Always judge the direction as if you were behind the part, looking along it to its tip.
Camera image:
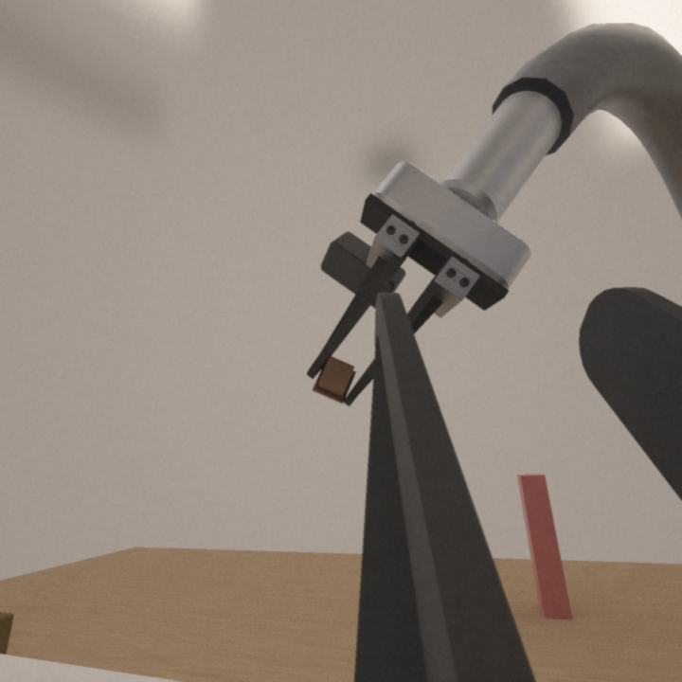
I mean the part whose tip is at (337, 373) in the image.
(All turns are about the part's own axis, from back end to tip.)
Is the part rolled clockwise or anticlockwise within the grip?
clockwise
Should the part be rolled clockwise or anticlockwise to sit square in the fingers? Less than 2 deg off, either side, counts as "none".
anticlockwise
